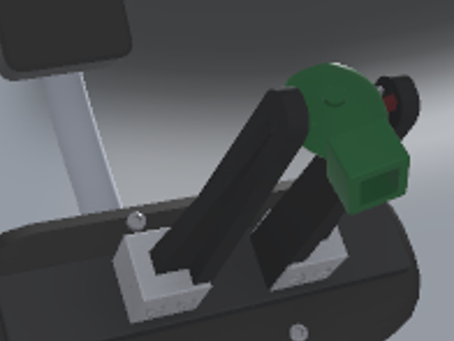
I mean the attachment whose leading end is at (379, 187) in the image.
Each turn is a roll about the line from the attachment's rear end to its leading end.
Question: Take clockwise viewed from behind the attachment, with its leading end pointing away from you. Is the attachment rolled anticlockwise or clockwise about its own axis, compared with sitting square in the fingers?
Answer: clockwise

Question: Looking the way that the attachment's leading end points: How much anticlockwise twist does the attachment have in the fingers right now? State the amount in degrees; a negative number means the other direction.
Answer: -17

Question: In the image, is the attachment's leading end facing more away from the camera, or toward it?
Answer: toward

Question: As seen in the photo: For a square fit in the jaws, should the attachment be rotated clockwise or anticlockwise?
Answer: clockwise

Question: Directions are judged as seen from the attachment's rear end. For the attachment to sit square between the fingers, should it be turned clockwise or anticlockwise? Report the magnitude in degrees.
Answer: 17 deg anticlockwise
